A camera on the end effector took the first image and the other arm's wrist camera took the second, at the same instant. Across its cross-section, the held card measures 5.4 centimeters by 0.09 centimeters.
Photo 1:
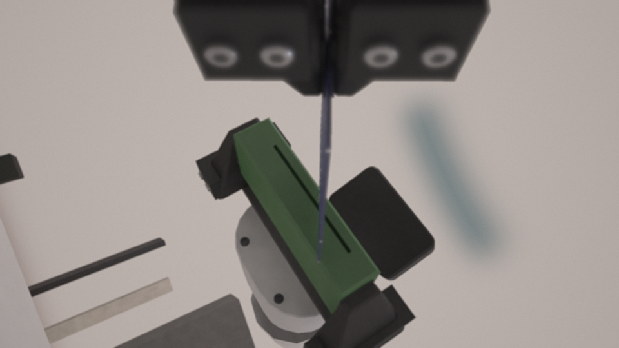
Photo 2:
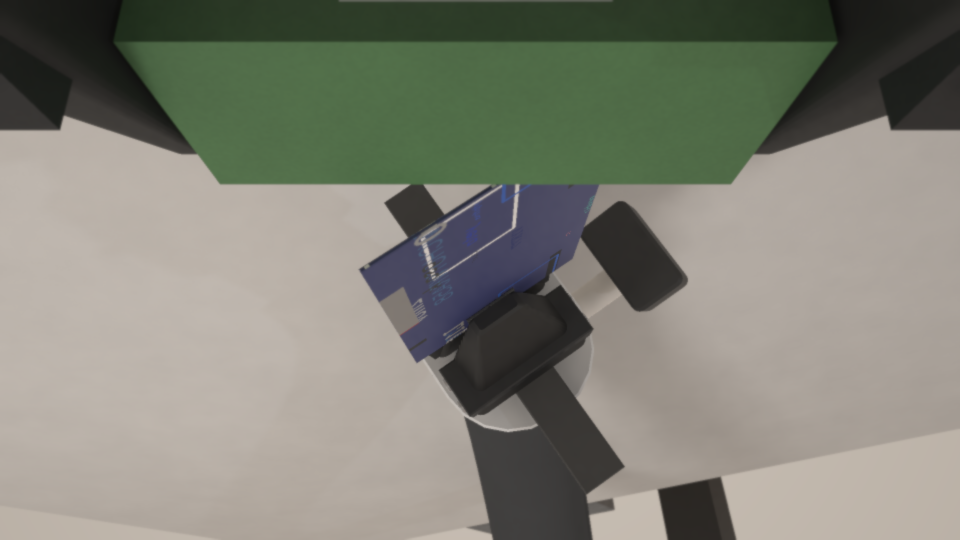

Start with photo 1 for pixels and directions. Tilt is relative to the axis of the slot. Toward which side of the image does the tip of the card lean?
Right
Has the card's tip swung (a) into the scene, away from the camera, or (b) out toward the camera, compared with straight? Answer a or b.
a
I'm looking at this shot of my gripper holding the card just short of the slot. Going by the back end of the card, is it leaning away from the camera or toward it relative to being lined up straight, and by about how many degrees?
Toward the camera, 3°
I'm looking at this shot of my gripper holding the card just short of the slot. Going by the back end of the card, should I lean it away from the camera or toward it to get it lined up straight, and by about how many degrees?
Away from the camera, 3°
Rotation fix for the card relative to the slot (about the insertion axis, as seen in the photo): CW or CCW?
CCW
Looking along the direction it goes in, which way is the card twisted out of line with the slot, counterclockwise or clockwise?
It's twisted 34° clockwise out of line.
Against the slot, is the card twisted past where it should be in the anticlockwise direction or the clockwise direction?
clockwise
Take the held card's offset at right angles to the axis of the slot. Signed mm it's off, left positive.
-4 mm
